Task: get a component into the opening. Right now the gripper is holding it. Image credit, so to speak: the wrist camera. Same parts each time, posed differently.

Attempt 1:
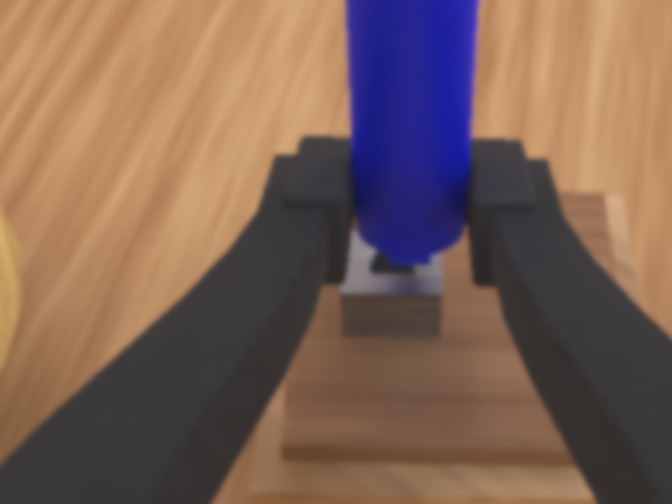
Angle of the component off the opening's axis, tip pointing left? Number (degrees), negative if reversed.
0

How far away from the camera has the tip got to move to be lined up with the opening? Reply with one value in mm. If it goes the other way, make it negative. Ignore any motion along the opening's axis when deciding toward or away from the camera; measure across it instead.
1

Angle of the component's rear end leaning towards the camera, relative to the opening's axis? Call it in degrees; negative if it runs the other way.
13

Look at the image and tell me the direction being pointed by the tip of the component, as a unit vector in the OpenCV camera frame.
[0.00, 0.69, 0.72]

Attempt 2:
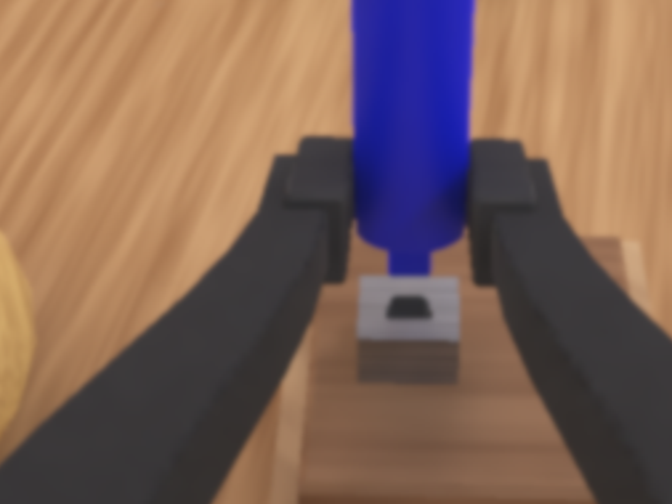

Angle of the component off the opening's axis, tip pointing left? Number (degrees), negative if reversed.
0

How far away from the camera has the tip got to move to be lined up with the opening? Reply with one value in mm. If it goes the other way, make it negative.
0

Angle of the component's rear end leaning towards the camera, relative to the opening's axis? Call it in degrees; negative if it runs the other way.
0

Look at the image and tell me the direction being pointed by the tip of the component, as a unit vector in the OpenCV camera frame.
[0.00, 0.86, 0.52]

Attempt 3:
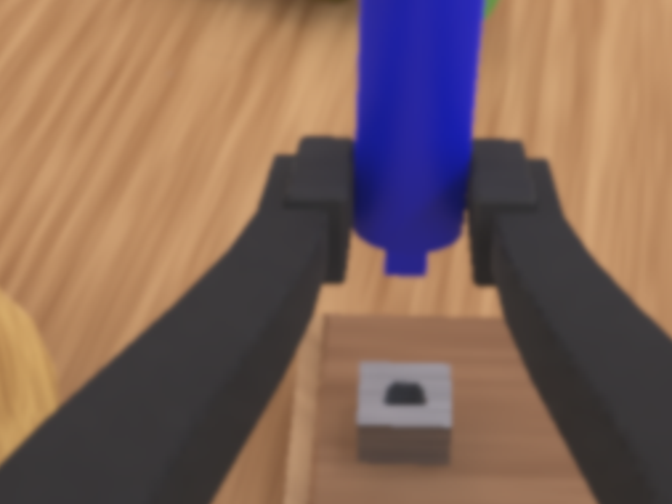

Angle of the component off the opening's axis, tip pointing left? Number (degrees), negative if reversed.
2

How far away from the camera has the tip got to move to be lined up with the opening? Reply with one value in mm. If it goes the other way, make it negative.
4

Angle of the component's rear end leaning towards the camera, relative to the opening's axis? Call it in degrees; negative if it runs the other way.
0

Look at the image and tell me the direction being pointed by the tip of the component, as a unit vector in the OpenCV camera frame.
[-0.04, 0.85, 0.52]

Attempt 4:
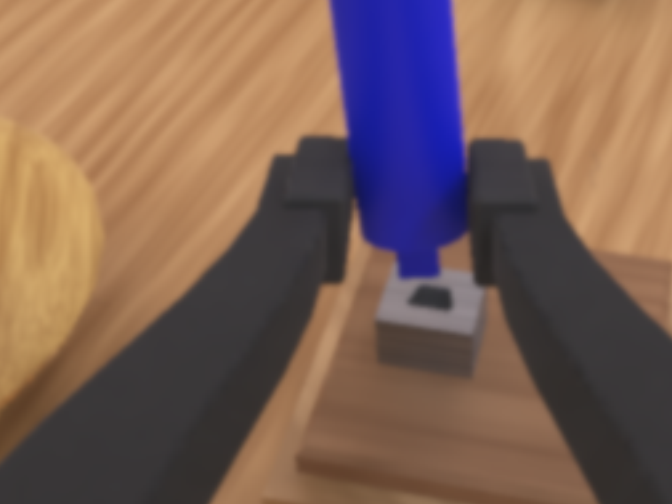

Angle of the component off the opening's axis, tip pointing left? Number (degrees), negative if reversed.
-3

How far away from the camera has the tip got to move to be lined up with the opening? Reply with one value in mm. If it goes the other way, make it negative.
5

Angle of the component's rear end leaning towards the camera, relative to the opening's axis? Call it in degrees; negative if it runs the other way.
-2

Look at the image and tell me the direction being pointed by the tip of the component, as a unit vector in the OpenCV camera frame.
[0.09, 0.88, 0.47]

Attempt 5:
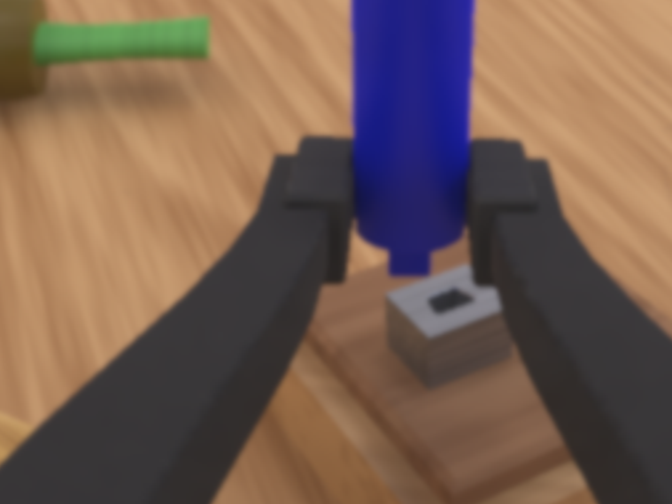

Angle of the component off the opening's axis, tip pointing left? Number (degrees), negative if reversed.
1

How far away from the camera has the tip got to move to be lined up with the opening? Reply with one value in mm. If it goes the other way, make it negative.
4

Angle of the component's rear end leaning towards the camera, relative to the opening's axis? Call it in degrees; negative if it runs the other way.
10

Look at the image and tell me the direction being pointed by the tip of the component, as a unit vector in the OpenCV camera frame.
[0.00, 0.86, 0.52]

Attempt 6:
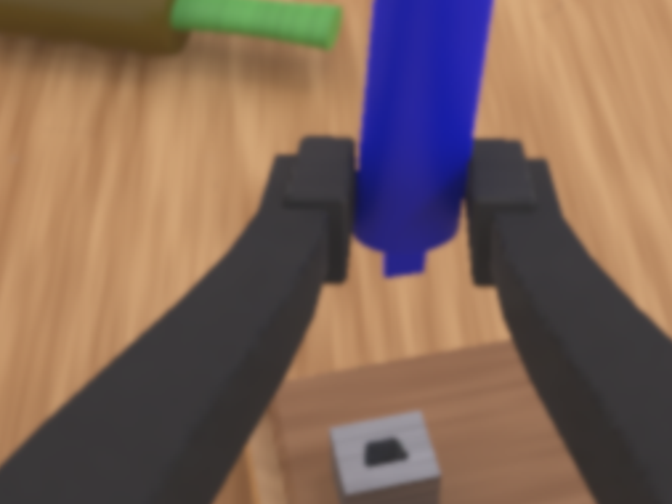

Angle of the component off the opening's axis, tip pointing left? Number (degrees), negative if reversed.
5

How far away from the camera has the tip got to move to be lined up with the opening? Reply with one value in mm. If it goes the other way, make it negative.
-3

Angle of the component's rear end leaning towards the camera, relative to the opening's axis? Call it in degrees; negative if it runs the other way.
1

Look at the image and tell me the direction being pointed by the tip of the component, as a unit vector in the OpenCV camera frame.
[-0.09, 0.85, 0.53]

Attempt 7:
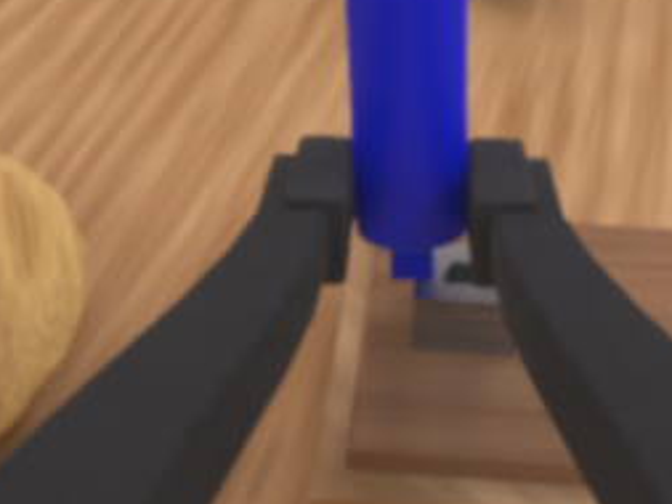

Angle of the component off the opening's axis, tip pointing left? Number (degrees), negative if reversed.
-2

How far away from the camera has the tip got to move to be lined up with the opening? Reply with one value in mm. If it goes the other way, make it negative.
0

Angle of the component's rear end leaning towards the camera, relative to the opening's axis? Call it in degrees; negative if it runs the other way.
1

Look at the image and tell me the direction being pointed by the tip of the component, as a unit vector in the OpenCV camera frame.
[0.02, 0.90, 0.44]
